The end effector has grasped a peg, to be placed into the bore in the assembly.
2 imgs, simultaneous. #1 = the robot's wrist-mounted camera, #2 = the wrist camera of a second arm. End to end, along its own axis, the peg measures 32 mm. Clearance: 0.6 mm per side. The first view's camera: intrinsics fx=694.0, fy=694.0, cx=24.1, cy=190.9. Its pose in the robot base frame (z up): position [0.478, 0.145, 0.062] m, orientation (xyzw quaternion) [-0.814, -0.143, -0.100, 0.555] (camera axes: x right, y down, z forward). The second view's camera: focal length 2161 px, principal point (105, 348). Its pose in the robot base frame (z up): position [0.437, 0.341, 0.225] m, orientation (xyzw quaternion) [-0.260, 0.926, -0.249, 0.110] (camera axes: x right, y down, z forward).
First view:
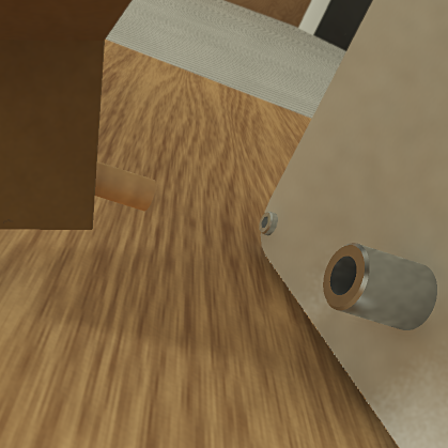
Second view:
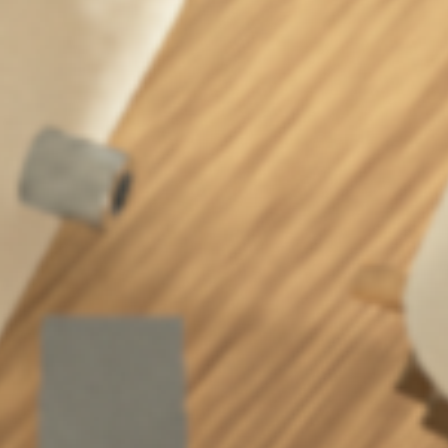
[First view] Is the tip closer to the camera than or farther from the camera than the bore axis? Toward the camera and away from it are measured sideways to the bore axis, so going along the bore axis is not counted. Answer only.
Farther
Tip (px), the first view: (148, 195)
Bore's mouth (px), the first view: (343, 275)
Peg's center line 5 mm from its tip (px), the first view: (112, 183)
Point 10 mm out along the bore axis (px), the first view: (274, 254)
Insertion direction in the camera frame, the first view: [0.95, 0.29, 0.13]
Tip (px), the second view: (358, 278)
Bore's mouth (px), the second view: (121, 194)
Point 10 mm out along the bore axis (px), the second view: (205, 222)
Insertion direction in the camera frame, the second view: [-0.91, -0.32, 0.28]
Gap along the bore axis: 28.3 mm
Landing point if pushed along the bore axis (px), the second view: (113, 196)
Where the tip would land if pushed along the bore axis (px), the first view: (344, 257)
